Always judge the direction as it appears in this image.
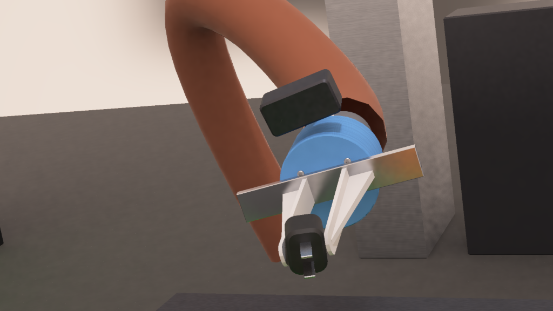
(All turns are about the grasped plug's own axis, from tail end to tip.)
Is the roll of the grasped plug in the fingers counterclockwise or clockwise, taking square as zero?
Clockwise
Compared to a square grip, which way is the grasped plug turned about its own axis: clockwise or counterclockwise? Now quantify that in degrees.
Clockwise, 11 degrees
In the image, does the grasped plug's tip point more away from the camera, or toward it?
Toward
